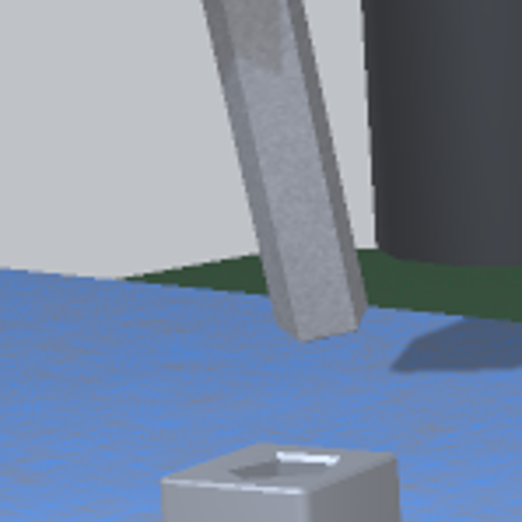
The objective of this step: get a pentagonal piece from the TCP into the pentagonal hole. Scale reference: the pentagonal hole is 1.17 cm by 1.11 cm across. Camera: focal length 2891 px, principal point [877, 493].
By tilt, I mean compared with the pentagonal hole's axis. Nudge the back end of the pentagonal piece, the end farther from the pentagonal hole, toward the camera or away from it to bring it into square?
Away from it
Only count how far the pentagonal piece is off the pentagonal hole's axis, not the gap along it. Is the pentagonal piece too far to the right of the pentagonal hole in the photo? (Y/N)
Y
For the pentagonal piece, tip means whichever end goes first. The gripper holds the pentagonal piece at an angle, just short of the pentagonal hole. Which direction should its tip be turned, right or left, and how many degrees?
Left, 8.2 degrees
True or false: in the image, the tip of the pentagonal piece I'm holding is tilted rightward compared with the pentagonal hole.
True
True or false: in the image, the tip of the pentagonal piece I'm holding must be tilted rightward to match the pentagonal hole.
False
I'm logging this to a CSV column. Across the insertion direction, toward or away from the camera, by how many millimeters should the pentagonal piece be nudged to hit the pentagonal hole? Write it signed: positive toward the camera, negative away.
17.2
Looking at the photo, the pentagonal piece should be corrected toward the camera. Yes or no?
Yes
